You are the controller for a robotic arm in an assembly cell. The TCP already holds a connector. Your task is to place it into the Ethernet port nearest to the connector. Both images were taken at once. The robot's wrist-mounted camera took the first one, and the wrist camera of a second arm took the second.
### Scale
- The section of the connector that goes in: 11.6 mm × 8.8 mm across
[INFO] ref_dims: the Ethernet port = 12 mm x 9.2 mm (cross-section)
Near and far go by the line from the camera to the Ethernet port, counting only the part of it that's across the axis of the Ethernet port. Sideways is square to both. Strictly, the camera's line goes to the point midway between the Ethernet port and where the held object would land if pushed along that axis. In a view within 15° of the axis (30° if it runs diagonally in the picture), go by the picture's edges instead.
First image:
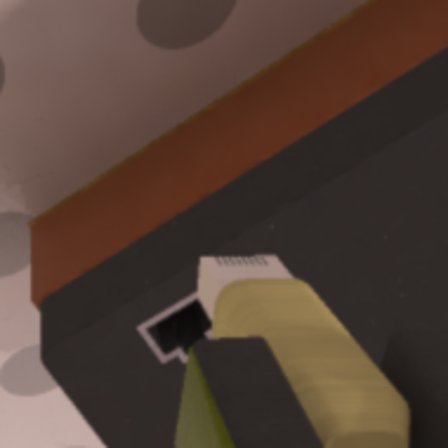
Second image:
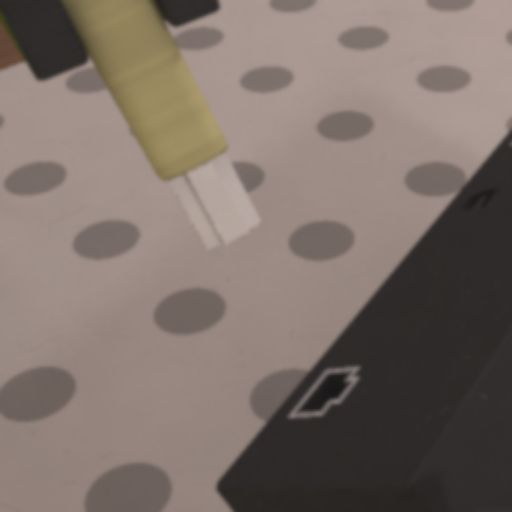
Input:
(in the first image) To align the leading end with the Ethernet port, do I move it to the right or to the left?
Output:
left
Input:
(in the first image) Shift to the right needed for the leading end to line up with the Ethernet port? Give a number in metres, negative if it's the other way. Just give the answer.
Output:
-0.0114
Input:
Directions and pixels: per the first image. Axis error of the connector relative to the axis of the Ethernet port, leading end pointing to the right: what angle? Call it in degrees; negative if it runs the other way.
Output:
-4
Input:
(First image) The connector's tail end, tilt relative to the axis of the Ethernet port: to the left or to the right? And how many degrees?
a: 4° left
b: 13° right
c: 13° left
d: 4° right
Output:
d
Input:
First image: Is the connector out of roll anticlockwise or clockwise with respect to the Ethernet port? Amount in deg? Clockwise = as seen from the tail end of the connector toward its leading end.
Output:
clockwise, 36°
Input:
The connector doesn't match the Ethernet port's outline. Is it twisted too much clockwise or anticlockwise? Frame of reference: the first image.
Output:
clockwise
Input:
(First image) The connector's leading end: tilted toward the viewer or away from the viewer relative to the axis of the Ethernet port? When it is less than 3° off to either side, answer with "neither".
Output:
neither
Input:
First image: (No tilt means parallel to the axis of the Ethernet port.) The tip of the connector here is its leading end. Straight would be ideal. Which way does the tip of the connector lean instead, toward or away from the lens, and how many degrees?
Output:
Toward the lens, 2°
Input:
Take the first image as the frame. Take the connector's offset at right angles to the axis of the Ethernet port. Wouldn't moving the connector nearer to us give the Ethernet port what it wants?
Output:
No
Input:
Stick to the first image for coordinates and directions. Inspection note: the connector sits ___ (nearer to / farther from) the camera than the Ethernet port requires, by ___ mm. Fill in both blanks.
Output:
Nearer to, 19.1 mm
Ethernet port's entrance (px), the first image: (182, 326)
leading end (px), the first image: (235, 275)
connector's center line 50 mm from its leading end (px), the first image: (346, 436)
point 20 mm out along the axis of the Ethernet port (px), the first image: (197, 374)
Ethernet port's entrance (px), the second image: (324, 392)
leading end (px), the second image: (232, 234)
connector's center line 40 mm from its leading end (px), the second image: (121, 28)
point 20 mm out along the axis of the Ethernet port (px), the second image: (268, 307)
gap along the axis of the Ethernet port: 0.0288 m
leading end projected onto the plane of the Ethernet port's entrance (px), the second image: (308, 350)
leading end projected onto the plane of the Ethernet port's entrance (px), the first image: (208, 217)
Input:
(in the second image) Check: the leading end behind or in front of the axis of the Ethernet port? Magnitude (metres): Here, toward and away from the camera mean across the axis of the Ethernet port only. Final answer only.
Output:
behind, 0.0222 m
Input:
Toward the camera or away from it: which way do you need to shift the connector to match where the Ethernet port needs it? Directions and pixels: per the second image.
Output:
Toward
